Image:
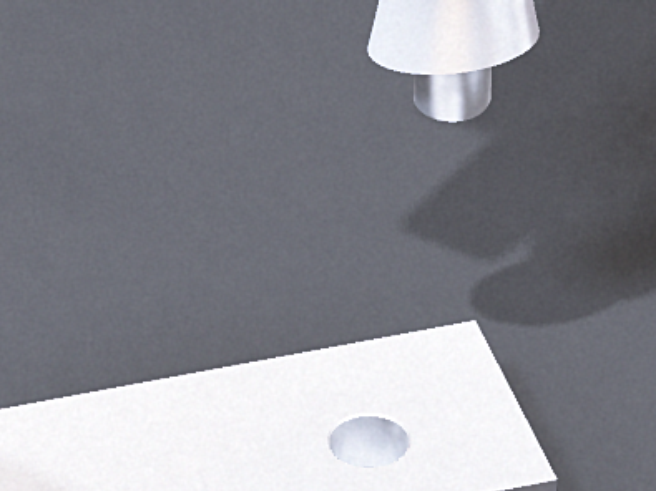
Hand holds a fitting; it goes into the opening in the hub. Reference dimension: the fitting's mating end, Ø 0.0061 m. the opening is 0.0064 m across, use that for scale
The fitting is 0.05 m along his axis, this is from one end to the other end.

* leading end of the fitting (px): (451, 100)
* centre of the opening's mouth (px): (369, 440)
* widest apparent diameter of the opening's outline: 79 px
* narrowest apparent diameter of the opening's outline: 52 px
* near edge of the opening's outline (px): (368, 466)
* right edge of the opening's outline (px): (409, 440)
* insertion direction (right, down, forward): [0.07, 0.74, 0.67]
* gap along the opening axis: 19.6 mm
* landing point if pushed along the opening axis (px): (446, 293)
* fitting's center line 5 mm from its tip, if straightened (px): (453, 48)
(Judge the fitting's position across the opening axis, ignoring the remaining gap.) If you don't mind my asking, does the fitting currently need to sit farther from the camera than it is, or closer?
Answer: closer
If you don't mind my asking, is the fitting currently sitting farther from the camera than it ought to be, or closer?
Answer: farther
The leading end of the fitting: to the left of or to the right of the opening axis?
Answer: right
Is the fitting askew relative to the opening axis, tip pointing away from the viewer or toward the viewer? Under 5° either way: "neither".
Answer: neither
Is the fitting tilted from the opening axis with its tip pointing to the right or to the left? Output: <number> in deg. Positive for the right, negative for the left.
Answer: 0.0
